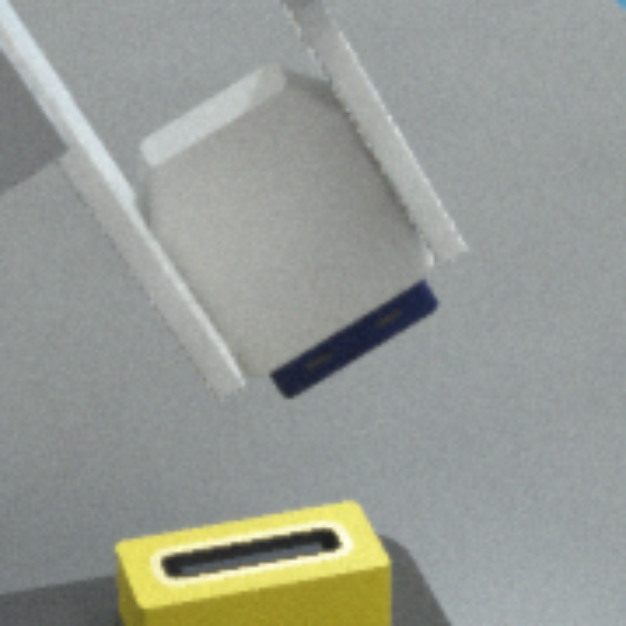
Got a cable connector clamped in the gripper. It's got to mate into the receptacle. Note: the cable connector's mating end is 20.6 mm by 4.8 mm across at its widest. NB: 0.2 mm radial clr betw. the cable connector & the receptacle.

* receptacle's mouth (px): (251, 553)
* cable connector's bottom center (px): (357, 344)
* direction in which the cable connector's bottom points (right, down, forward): [0.44, 0.74, 0.51]
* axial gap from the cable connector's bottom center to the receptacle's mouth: 22.6 mm
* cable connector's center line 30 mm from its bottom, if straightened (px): (355, 104)
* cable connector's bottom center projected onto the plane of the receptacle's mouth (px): (359, 514)

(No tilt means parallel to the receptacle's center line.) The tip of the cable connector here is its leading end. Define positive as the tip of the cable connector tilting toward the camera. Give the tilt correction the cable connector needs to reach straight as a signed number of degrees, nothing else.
14

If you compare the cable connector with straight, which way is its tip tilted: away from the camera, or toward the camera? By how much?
Away from the camera, 14 degrees

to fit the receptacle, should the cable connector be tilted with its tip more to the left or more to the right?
left

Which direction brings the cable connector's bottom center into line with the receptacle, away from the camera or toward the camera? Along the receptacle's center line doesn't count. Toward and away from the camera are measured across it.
toward

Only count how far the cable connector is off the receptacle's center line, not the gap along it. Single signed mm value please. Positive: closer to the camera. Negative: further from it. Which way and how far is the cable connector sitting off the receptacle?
-7.6

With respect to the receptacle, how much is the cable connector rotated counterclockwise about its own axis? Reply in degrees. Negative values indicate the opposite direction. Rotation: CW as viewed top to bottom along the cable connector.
0

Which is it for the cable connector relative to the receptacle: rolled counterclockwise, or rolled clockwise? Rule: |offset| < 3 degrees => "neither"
neither
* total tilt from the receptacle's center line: 28 degrees
